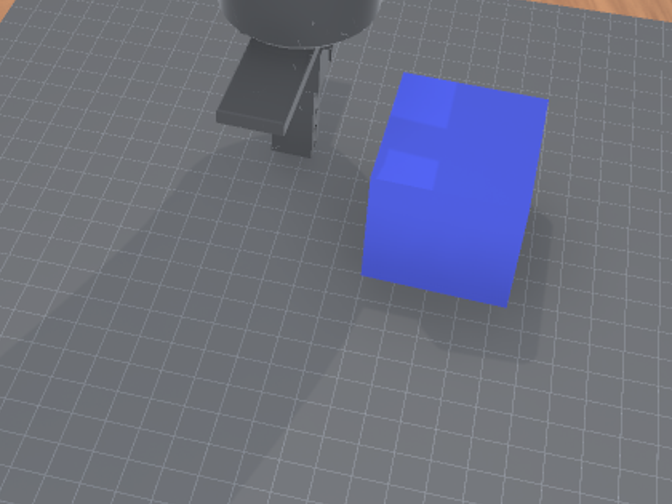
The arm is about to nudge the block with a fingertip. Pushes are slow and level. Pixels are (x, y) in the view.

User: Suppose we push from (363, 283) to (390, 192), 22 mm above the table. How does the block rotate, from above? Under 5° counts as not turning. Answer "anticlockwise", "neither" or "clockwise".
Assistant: clockwise
